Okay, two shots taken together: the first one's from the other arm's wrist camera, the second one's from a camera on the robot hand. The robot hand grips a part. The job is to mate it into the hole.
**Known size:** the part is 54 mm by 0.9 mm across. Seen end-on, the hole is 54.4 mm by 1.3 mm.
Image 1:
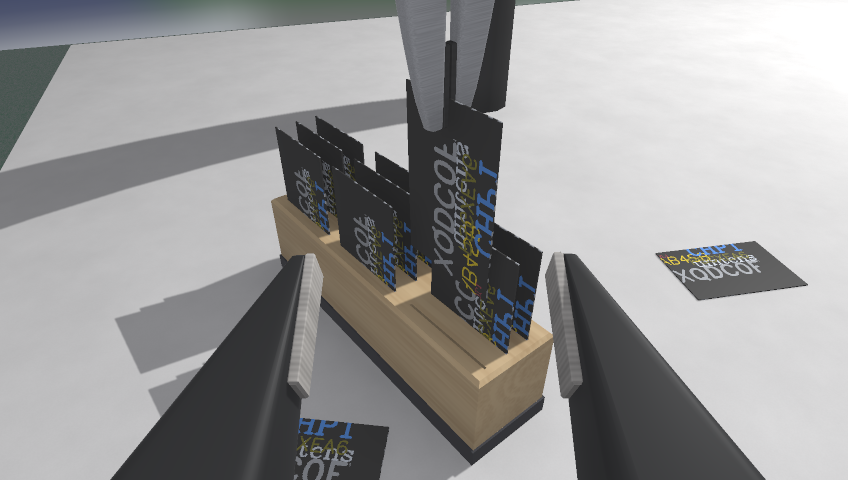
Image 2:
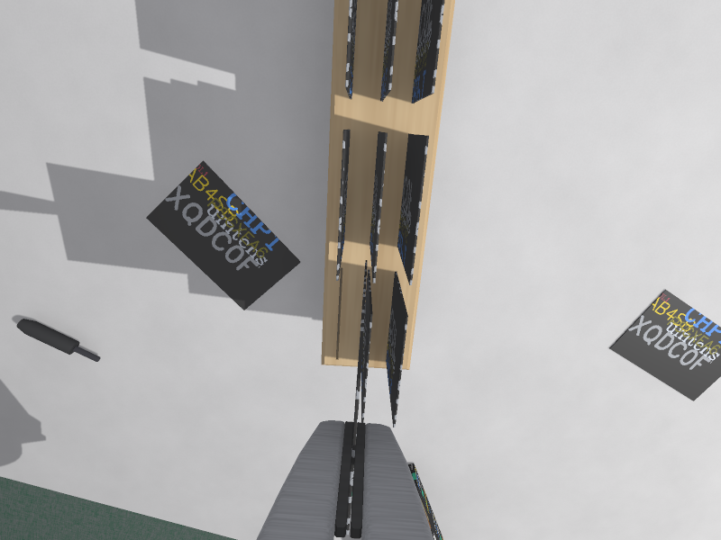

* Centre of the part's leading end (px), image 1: (446, 271)
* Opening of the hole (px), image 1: (445, 334)
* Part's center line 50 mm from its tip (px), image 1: (448, 181)
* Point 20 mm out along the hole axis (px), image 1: (446, 302)
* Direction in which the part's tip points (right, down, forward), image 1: [0.01, 0.79, 0.62]
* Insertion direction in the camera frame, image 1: [0.00, 0.81, 0.58]
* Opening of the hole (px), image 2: (339, 315)
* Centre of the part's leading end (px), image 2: (362, 314)
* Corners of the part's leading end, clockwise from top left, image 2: (365, 262), (367, 263), (359, 361), (358, 361)
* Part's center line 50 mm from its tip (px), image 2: (358, 380)
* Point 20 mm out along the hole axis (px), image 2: (337, 334)
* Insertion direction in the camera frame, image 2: [0.00, -0.33, 0.94]
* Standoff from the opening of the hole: 24 mm
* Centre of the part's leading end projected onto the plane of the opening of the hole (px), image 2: (362, 294)
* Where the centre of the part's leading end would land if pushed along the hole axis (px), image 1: (445, 309)
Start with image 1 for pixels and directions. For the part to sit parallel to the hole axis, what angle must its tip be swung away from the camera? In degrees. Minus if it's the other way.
-2
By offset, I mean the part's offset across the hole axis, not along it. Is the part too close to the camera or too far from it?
Too far
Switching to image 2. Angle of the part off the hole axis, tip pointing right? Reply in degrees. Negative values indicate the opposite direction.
2
